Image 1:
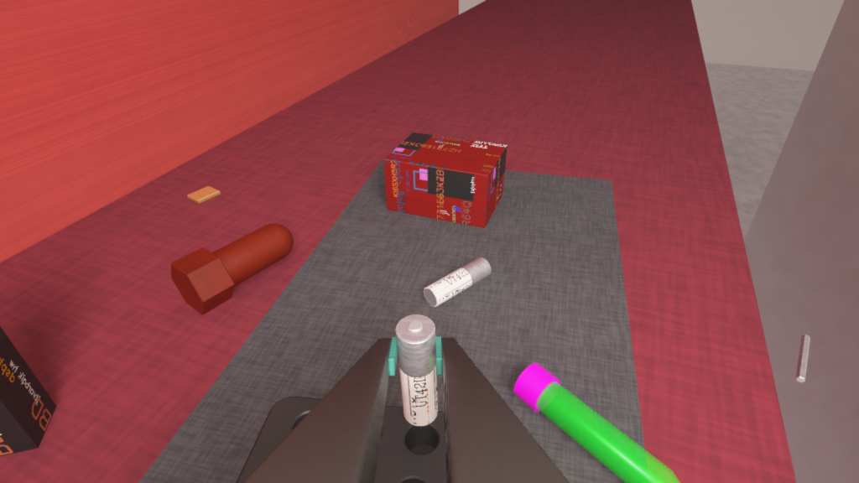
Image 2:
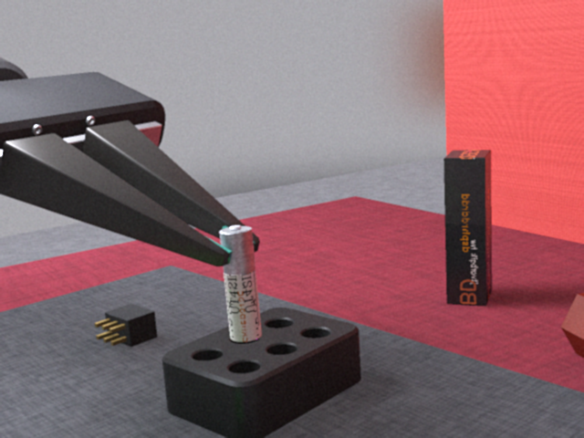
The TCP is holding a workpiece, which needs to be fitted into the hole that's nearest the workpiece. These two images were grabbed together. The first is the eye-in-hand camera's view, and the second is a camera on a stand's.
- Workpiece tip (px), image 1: [420, 411]
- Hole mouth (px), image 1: [421, 437]
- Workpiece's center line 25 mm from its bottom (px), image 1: [418, 372]
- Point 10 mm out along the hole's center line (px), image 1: [421, 423]
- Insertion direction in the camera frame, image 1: [0.01, 0.83, 0.56]
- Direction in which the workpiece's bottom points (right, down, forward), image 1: [0.02, 0.81, 0.59]
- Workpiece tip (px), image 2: [246, 336]
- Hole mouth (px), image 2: [244, 366]
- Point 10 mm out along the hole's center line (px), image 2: [242, 345]
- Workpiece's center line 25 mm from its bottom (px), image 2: [240, 283]
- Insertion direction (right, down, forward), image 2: [0.06, 0.97, 0.22]
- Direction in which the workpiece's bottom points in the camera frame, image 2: [0.08, 0.98, 0.20]
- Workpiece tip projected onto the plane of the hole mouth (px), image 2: [248, 367]
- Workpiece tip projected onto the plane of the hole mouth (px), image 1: [421, 432]
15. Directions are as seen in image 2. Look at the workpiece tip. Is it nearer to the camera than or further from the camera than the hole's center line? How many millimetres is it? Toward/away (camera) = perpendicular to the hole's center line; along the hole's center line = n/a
1 mm nearer
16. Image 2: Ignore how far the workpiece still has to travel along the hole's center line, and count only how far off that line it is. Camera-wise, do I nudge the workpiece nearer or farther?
farther
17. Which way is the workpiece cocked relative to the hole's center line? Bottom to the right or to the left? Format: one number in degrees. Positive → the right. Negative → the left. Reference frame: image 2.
1.0
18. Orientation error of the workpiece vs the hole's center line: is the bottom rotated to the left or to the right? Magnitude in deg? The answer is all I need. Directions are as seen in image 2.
1.0° right
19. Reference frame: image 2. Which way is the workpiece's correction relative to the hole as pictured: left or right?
Left
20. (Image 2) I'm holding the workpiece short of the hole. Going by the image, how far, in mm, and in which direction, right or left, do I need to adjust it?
2 mm, left
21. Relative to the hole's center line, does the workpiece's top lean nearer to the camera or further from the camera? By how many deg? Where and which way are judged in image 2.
1.6° further
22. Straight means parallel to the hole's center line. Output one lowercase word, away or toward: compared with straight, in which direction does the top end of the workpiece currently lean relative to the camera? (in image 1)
toward
